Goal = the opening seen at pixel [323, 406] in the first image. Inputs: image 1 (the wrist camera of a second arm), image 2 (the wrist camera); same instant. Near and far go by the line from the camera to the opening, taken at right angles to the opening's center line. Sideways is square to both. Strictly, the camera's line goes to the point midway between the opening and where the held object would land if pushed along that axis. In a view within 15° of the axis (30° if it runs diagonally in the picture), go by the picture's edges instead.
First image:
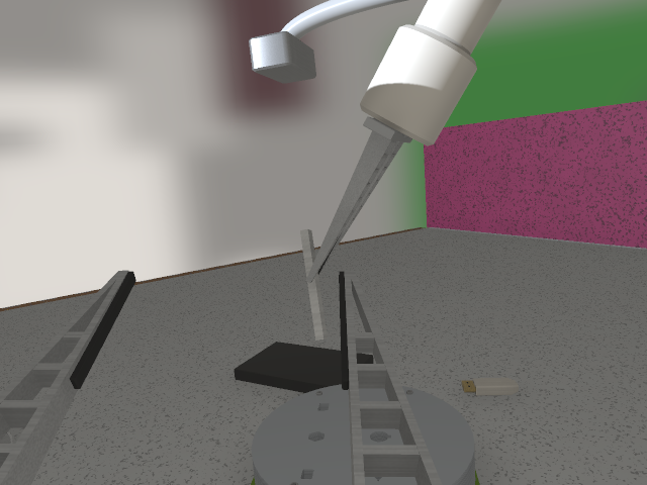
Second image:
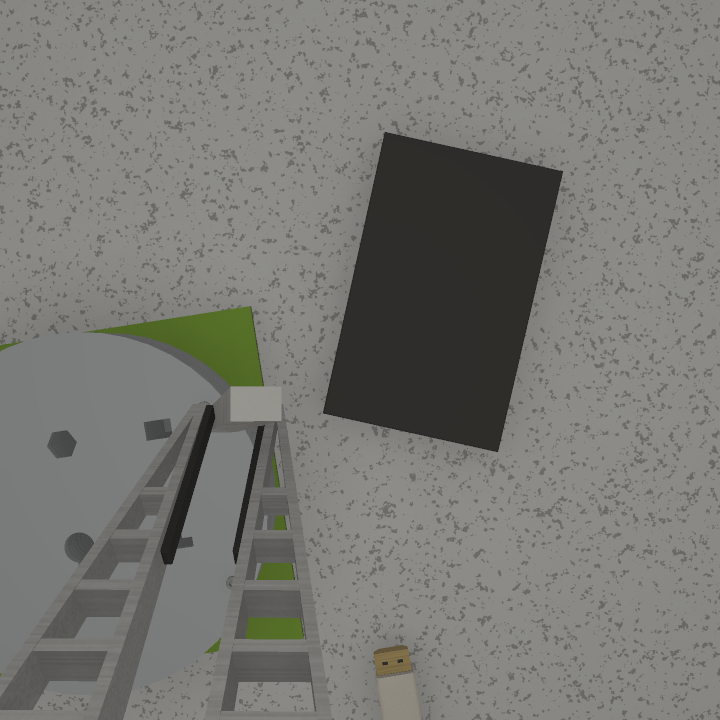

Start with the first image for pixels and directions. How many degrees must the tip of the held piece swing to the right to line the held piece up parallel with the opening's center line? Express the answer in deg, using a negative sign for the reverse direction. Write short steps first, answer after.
Tip at [321, 339]
50 mm back along its center line: [312, 273]
If it were straight, that would be at [316, 274]
The difference has a component of 4.1 px to the left
At about 1.34 px/mm, that's 4.1 / 1.34 = 3.1 mm
Its tail end leans asin(3.1 / 50) = 4° that way, so its tip points to the right
So: -4
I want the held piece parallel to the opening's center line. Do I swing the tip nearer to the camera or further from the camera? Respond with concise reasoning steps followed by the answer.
If it were straight, the held piece would be seen about 69° from end-on
It's seen about 88° from end-on
Its tail end leans 88 - 69 = 19° further from the camera, so its tip points nearer to the camera
So: further
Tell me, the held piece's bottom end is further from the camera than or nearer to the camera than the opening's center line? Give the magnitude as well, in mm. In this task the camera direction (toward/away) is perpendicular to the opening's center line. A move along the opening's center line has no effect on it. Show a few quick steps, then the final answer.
The first image: tip at [321, 339], opening at [323, 406]
The second image: tip at [220, 421], opening at [158, 429]
Let g be the gap along the axis, d the offset away from the first image's camera, and s the offset to the right in the first image
s ≈ 2.6 mm
In the first image it looks 47.6 mm out along the axis: 0.88 g + 0.48 d = 47.6
In the second image it looks -17.6 mm out along the axis: 0.33 g - 0.94 d + 0.08 s = -17.6
Solving: g = 36.7 mm, d = 31.8 mm
So: 31.8 mm further
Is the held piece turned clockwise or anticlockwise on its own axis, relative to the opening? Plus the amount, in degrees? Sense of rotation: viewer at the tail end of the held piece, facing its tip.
9° clockwise
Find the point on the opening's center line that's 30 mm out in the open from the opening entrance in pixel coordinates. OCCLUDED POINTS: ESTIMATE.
[320, 366]
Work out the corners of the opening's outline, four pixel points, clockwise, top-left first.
[319, 403], [329, 403], [327, 410], [317, 410]
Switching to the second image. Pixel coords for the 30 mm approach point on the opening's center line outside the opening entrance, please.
[128, 442]
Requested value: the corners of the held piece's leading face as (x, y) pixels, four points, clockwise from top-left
[205, 411], [235, 411], [235, 432], [205, 432]
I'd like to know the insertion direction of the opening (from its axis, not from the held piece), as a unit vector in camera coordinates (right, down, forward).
[0.01, -0.04, 1.00]
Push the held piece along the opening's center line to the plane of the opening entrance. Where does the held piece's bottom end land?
[243, 409]
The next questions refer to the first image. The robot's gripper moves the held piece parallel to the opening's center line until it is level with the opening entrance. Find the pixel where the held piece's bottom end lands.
[325, 385]
